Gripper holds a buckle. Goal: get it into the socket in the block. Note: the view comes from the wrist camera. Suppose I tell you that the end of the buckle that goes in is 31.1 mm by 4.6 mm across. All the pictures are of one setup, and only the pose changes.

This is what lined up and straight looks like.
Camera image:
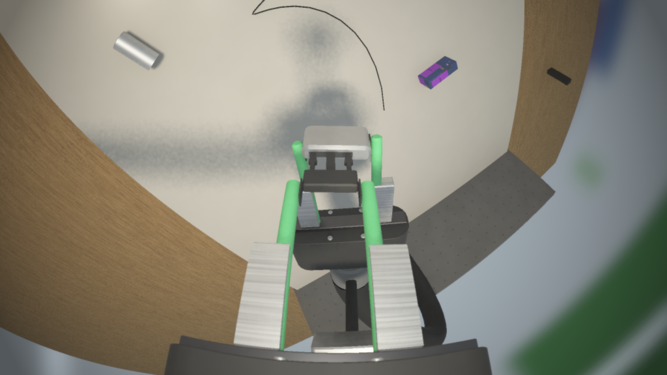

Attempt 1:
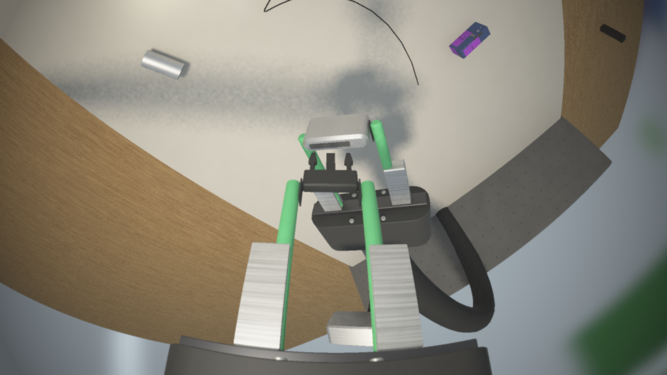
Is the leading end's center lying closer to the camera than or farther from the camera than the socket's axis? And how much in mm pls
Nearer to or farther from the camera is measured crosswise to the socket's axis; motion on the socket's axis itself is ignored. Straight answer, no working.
1.2 mm closer

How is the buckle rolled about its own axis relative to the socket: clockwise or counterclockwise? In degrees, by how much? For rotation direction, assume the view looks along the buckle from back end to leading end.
12 deg clockwise
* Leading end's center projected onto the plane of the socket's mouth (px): [332, 144]

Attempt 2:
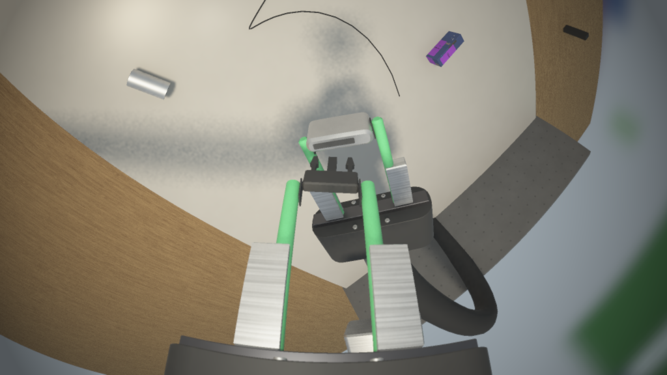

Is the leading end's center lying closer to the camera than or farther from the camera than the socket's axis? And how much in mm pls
5.5 mm farther

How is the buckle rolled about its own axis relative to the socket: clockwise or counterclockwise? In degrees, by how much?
13 deg clockwise
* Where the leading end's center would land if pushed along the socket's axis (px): [333, 149]

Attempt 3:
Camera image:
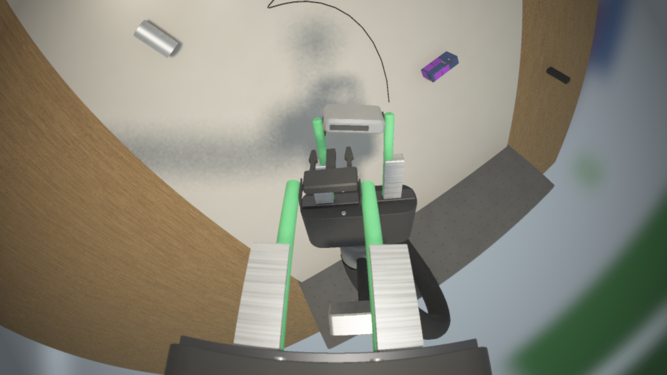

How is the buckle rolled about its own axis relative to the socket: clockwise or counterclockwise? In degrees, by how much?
9 deg counterclockwise
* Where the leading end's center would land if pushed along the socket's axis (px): [331, 128]

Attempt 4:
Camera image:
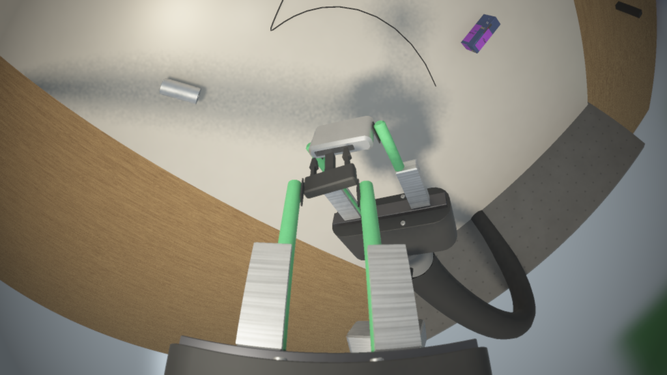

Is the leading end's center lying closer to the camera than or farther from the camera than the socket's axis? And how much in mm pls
2.6 mm closer

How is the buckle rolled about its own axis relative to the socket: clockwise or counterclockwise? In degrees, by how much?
2 deg counterclockwise
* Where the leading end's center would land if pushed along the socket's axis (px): [332, 147]

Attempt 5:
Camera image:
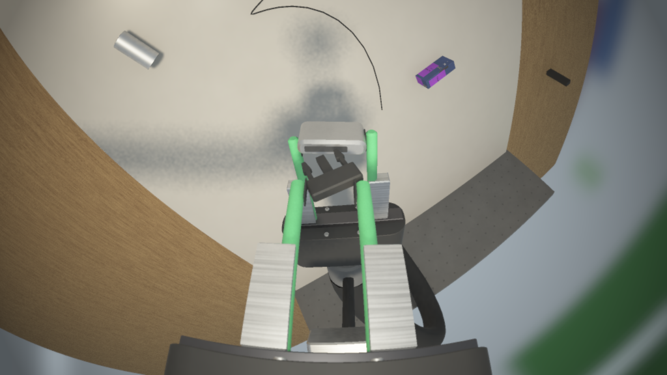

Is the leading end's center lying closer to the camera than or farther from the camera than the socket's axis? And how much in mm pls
2.9 mm farther

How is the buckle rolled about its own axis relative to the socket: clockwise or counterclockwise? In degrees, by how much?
12 deg counterclockwise
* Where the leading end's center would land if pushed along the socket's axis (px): [320, 152]

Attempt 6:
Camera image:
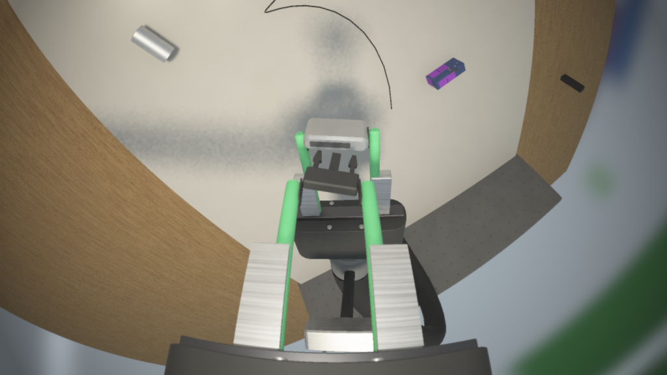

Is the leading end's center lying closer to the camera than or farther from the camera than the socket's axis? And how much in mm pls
2.9 mm closer

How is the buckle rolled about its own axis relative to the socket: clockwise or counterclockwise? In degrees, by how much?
3 deg clockwise
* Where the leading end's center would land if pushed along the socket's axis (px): [337, 142]

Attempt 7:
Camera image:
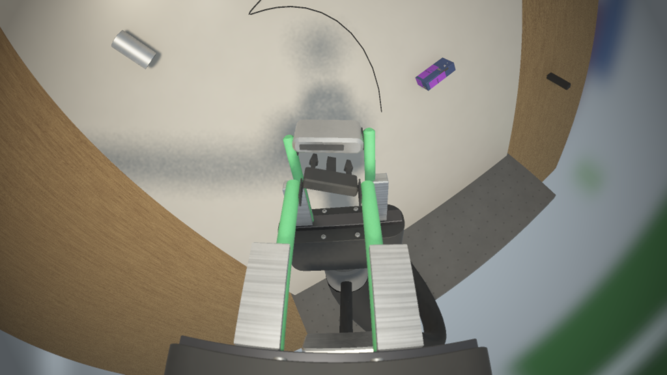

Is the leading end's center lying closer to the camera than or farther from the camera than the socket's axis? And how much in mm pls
9.6 mm farther

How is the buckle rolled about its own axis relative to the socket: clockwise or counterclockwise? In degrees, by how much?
11 deg clockwise
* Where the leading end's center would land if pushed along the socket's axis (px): [331, 158]
